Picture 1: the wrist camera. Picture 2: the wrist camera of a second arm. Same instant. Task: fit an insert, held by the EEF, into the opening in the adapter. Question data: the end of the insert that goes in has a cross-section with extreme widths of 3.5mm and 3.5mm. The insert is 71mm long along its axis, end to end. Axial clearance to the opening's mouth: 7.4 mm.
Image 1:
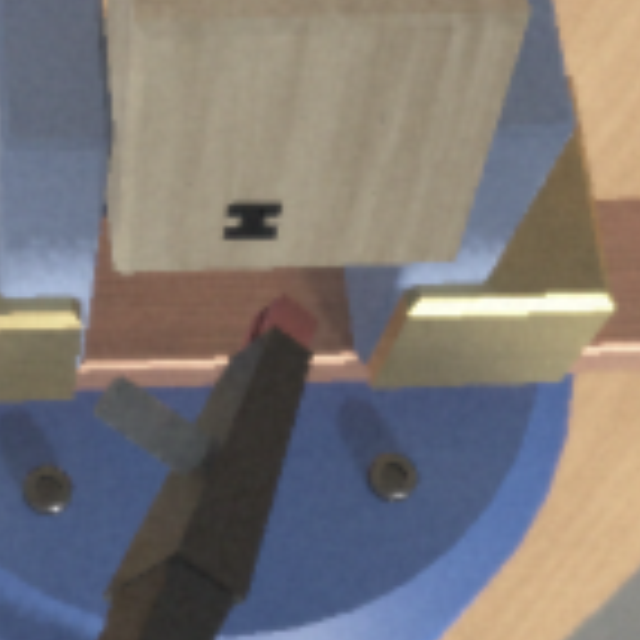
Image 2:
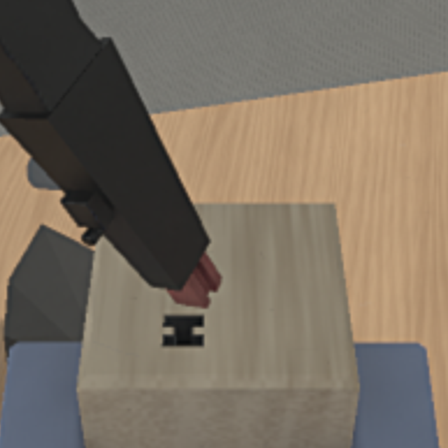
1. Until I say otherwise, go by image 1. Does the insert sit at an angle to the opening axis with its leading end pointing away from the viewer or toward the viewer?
Away

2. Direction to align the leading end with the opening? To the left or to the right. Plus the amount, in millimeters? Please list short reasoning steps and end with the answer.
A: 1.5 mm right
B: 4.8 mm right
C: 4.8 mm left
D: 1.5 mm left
Leading end at (288, 311), opening at (252, 221)
Gap along the axis ≈ 7.4 mm
Pushed straight in, it lands at (275, 237)
Its miss has a component of 19.8 px to the right
Scale that way ≈ 13.4 px/mm
Offset = 19.8 / 13.4 = 1.5 mm
Answer: D

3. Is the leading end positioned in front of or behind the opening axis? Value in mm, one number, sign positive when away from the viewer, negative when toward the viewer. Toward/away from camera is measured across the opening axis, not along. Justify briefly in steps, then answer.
Image 1: leading end at (288, 311), opening at (252, 221)
Image 2: leading end at (202, 295), opening at (183, 330)
Let g be the gap along the axis, d the offset away from image 1's camera, and s the offset to the right in image 1
s ≈ 1.5 mm
In image 1 it looks 7.0 mm out along the axis: 0.75 g + 0.66 d = 7.0
In image 2 it looks 3.1 mm out along the axis: 0.63 g - 0.76 d + 0.14 s = 3.1
Solving: g = 7.3 mm, d = 2.3 mm
Answer: 2.3

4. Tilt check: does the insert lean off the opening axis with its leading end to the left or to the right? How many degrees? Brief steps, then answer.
Leading end at (288, 311)
20 mm back along its center line: (205, 517)
If it were straight, that would be at (330, 538)
The difference has a component of 118.9 px to the left
At about 14.93 px/mm, that's 118.9 / 14.93 = 8.0 mm
Its back end leans asin(8.0 / 20) = 24° that way, so its leading end points to the right
Answer: Right, 24°

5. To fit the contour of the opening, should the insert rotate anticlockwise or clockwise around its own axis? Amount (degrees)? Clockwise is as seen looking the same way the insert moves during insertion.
Anticlockwise, 29°

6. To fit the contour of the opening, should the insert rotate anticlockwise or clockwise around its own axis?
Anticlockwise
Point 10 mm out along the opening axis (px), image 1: (270, 323)
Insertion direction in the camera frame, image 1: [-0.06, -0.81, 0.59]
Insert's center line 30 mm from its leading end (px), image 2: (34, 47)
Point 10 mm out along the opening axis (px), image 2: (181, 260)
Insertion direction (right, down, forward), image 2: [0.00, 0.77, 0.64]
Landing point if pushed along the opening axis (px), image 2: (203, 346)

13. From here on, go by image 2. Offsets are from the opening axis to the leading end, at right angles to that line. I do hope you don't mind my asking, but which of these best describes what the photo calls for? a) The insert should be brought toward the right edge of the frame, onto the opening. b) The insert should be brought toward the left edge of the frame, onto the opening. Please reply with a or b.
b
